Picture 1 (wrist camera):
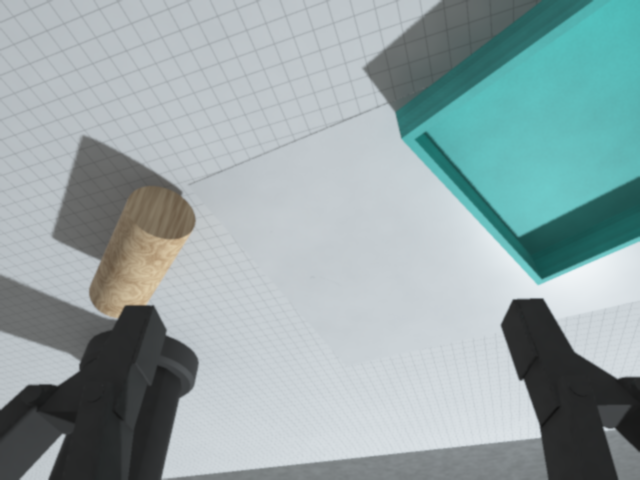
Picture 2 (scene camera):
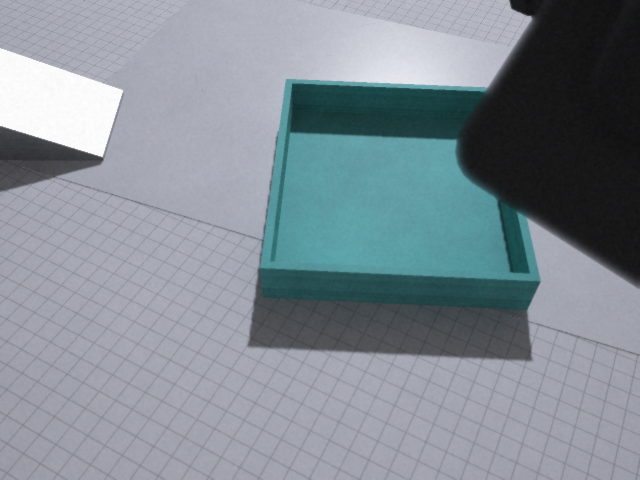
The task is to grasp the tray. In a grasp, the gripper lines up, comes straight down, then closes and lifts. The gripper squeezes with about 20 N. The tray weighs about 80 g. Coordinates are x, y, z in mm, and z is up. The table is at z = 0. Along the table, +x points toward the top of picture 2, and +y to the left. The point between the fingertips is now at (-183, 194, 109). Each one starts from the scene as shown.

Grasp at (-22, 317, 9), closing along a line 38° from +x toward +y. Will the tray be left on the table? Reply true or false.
false

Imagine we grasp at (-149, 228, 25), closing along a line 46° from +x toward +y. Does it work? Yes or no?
No

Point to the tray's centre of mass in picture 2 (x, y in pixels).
(391, 187)

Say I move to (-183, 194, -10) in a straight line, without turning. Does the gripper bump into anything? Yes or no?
Yes

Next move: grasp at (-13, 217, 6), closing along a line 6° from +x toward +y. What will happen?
A finger hits the tray on the way in.

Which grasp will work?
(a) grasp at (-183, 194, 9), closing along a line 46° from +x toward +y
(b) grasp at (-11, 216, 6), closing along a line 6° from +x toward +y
(a)

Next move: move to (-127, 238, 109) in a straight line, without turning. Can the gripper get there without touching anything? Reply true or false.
true

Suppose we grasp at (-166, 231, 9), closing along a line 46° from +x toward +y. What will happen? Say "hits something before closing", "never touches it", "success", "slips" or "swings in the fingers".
success

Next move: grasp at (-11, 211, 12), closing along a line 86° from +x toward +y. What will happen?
The fingers miss it, and close on air.
